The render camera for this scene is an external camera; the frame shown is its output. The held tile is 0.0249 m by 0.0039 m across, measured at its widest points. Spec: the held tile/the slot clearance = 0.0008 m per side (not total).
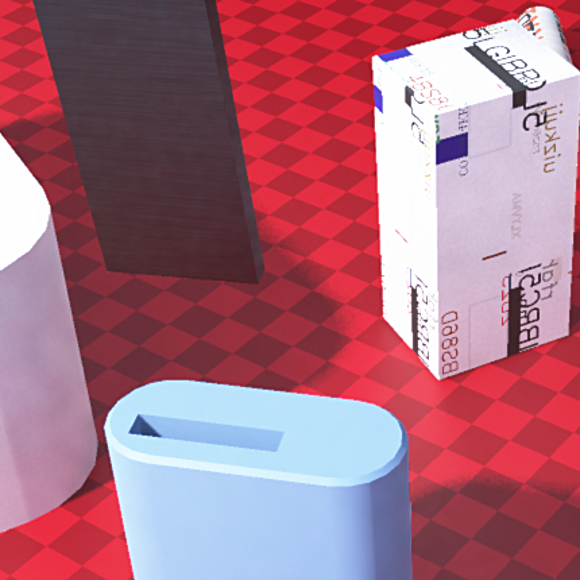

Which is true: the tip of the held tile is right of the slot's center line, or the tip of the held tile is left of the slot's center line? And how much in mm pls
right, 0.4 mm

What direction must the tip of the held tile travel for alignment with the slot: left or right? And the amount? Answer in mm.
left, 0.4 mm

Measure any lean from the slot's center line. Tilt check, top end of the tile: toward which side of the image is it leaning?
Left

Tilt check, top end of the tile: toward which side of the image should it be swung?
Right

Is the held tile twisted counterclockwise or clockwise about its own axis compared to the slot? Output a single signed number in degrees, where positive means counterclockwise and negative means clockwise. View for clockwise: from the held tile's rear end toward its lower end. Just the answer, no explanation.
0

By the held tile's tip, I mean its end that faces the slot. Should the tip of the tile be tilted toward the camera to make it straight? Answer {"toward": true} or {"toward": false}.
{"toward": true}

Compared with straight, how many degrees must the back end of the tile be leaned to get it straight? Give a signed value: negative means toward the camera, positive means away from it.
+4°

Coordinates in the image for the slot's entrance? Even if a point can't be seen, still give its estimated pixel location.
(206, 432)

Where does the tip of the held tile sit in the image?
(185, 270)

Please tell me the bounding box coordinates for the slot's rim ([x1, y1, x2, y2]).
[127, 413, 285, 452]

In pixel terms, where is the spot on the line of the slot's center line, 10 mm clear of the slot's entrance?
(199, 387)

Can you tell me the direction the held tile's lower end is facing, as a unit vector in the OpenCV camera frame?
[0.06, 0.68, 0.73]

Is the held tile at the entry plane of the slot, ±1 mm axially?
no

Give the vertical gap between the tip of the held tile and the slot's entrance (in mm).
33.9 mm

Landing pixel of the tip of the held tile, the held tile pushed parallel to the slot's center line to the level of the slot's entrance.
(209, 434)

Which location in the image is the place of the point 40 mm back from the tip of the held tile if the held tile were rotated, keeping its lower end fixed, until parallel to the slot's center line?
(152, 35)
